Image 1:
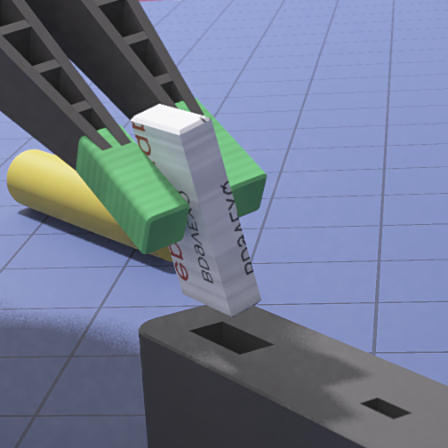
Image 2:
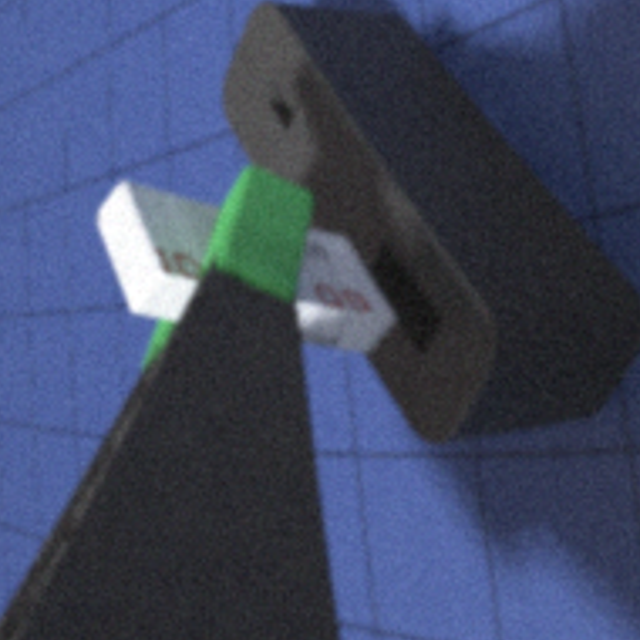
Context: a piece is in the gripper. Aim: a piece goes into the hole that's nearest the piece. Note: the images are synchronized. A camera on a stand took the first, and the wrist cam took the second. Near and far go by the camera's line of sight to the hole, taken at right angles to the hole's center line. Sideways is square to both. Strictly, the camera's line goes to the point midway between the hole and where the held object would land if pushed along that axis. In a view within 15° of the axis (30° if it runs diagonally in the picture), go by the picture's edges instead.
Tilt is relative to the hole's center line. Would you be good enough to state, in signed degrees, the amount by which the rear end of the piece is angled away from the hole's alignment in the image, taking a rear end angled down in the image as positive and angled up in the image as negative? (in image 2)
-10°

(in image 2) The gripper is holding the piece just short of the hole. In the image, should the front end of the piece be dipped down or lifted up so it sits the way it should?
up

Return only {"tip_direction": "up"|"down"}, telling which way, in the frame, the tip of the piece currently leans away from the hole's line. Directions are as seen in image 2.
{"tip_direction": "down"}

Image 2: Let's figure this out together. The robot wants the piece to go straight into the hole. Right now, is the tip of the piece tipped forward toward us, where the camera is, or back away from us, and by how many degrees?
Back away from us, 10 degrees.

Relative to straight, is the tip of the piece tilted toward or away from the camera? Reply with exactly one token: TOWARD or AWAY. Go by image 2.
AWAY

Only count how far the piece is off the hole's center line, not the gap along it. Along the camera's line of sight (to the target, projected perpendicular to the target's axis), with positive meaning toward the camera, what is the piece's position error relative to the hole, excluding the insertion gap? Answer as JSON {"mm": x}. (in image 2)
{"mm": 0.9}
